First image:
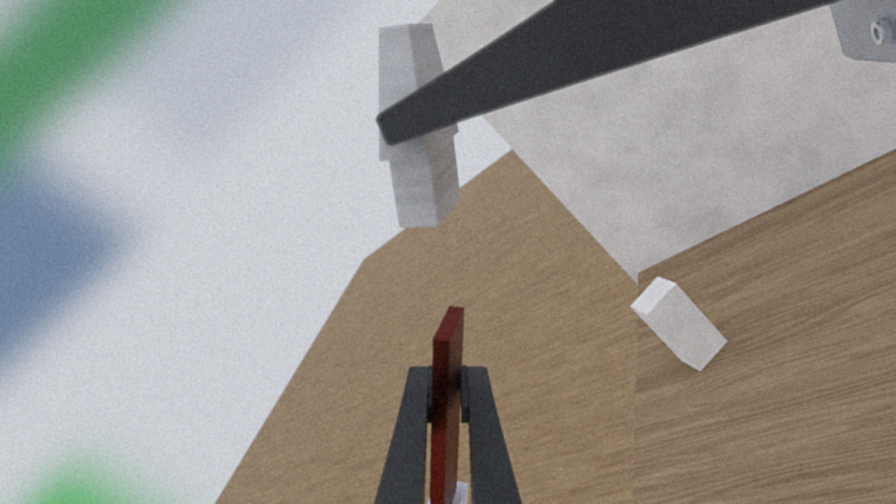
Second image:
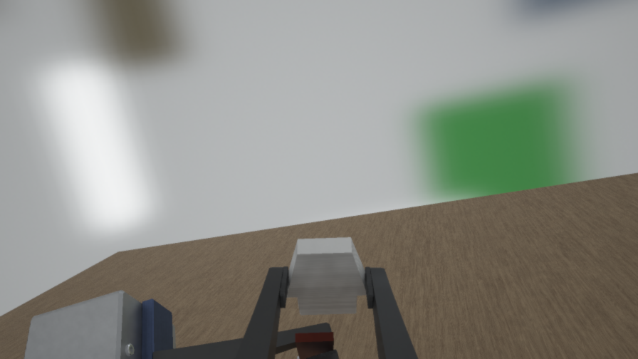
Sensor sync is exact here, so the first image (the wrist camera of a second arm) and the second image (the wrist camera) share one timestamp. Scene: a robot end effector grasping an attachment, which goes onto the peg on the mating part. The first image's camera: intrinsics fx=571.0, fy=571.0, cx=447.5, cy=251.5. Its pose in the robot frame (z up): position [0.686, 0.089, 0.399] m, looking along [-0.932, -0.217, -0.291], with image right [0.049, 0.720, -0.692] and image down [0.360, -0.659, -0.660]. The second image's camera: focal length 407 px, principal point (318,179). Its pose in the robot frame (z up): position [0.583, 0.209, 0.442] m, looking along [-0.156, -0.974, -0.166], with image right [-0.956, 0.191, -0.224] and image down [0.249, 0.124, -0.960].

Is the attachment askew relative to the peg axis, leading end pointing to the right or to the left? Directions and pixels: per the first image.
Right
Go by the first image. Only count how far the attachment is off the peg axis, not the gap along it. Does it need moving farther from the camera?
No.
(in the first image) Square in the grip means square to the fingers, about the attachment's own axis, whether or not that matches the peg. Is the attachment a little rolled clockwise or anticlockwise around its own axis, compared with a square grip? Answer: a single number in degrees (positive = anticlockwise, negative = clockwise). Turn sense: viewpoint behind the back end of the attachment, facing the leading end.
1
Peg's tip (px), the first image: (449,322)
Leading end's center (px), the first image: (432,212)
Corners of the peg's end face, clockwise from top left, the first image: (449,305), (464,307), (449,341), (432,338)
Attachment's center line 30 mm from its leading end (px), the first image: (412,68)
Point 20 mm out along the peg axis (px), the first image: (452,236)
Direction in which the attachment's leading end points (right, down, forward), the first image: [0.12, 0.93, 0.34]
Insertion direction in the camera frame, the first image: [-0.03, 0.93, 0.36]
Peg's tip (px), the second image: (314,337)
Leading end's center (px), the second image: (327,303)
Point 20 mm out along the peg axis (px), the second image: (312,322)
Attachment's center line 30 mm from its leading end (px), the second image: (325,259)
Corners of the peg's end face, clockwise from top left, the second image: (295,333), (333,331), (333,340), (295,342)
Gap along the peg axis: 23 mm
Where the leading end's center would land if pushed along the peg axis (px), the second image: (327,322)
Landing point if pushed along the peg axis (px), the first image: (430,307)
